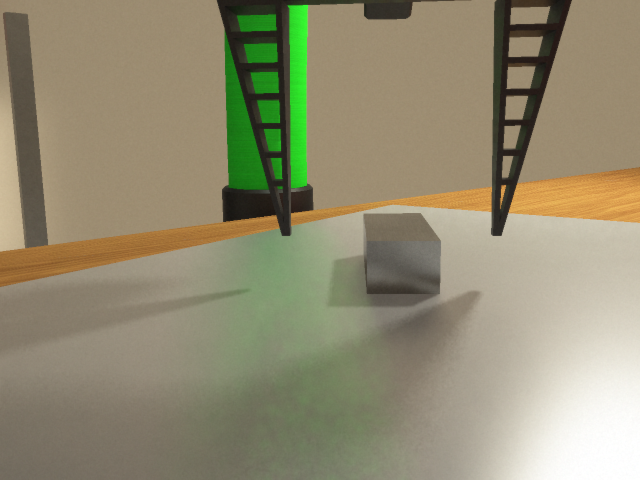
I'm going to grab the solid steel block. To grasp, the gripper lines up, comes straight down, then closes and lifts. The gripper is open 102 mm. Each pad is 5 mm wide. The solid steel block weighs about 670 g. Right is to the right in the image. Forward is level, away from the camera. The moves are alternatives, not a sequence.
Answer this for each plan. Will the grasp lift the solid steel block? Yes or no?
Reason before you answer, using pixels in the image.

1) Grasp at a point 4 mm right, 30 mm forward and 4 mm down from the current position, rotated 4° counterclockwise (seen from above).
Open fingertips: (299, 234) and (483, 232)
Their height above the table: 20 mm
Way in: clear.
The fingers overlap it by 6 mm from their tips.
Width at the pads: 34 mm
Once gripped, the pads press on it head-on.
Weight: about 670 g
Center of mass: (397, 248), 7 mm horizontally from the middle of where it's gripped
The pads can hold that.
Answer: Yes

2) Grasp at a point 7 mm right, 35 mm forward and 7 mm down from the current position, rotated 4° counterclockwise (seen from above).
Open fingertips: (304, 237) and (486, 235)
Their height above the table: 17 mm
Way in: clear.
The fingers overlap it by 8 mm from their tips.
Width at the pads: 34 mm
Once gripped, the pads press on it head-on.
Weight: about 670 g
Center of mass: (397, 248), 12 mm horizontally from the middle of where it's gripped
The pads can hold that.
Answer: Yes

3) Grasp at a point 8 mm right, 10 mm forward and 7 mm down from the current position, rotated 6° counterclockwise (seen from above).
Open fingertips: (305, 245) and (498, 242)
Their height above the table: 18 mm
Way in: clear.
The fingers overlap it by 8 mm from their tips.
Width at the pads: 34 mm
Once gripped, the pads press on it head-on.
Weight: about 670 g
Center of mass: (397, 248), 13 mm horizontally from the middle of where it's gripped
The pads can hold that.
Answer: Yes

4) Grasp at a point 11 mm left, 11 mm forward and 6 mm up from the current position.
Open fingertips: (271, 220) and (466, 219)
Their height above the table: 31 mm
Way in: clear.
Between the pads: nothing. They close 5 mm short of it.
Answer: No

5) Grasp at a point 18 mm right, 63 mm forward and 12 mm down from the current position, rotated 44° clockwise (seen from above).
Open fingertips: (349, 227) and (478, 247)
Their height above the table: 13 mm
Way in: clear.
The fingers overlap it by 13 mm from their tips.
They meet a corner or a slope.
That's too steep for friction to hold.
Answer: No

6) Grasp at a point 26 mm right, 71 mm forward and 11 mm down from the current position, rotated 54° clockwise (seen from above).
Open fingertips: (372, 222) and (479, 245)
Their height above the table: 13 mm
Way in: clear.
The fingers overlap it by 12 mm from their tips.
They meet a corner or a slope.
That's too steep for friction to hold.
Answer: No

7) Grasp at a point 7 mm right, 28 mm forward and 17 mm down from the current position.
Open fingertips: (305, 255) and (490, 256)
Their height above the table: 8 mm
Way in: clear.
The fingers overlap it by 18 mm from their tips.
Width at the pads: 34 mm
Once gripped, the pads press on it head-on.
Weight: about 670 g
Center of mass: (397, 248), 6 mm horizontally from the middle of where it's gripped
The pads can hold that.
Answer: Yes

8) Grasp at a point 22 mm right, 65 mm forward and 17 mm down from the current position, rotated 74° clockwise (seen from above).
Open fingertips: (390, 231) and (445, 261)
Their height above the table: 7 mm
Way in: clear.
The fingers overlap it by 19 mm from their tips.
They meet a corner or a slope.
That's too steep for friction to hold.
Answer: No
